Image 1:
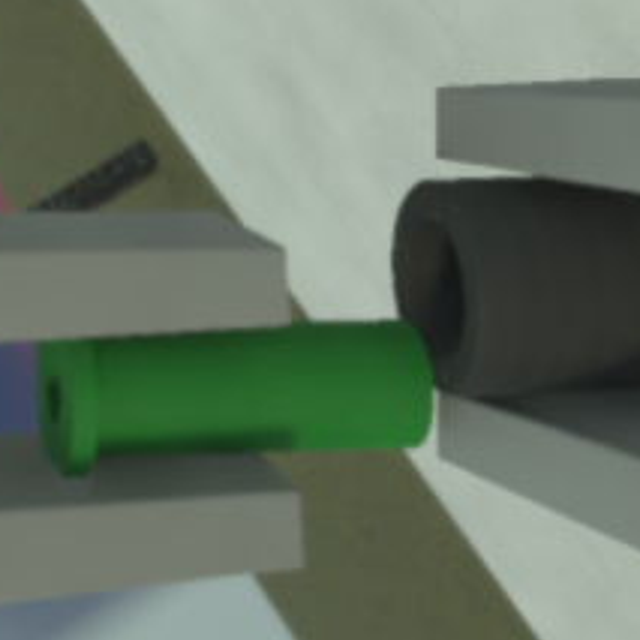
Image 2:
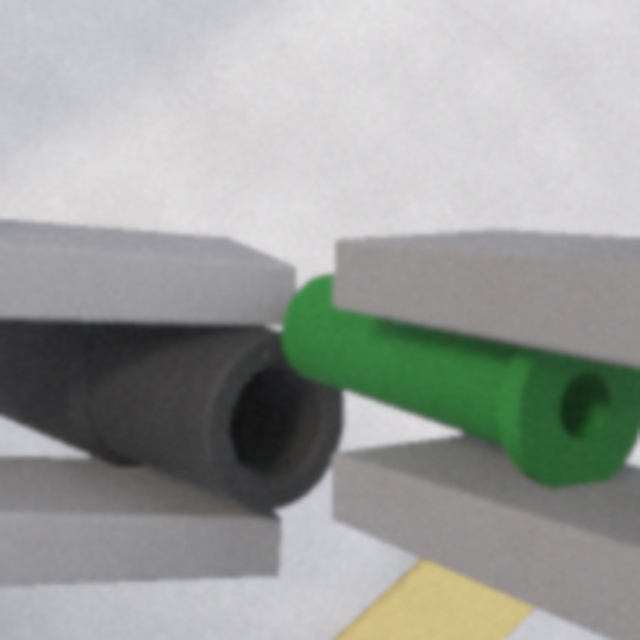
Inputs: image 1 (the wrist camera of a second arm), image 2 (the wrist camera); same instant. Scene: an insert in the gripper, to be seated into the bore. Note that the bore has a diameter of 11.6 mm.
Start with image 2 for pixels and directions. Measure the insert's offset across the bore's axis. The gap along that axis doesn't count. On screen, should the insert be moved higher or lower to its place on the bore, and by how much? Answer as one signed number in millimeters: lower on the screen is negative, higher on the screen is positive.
-10.6 mm
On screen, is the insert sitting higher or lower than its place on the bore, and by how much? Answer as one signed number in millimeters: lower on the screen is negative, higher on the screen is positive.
+10.6 mm
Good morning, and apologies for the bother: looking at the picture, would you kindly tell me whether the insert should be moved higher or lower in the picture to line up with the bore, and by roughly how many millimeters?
Lower, by 10.6 mm
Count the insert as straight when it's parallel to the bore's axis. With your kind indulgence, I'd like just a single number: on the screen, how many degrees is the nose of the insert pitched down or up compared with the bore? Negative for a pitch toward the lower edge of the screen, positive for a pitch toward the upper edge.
+2°
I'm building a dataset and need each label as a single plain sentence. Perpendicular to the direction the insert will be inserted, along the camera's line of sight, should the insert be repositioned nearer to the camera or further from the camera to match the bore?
It should be repositioned nearer to the camera.
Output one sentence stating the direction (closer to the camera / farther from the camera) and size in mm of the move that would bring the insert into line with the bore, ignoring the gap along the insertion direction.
Move it 2.4 mm closer to the camera.
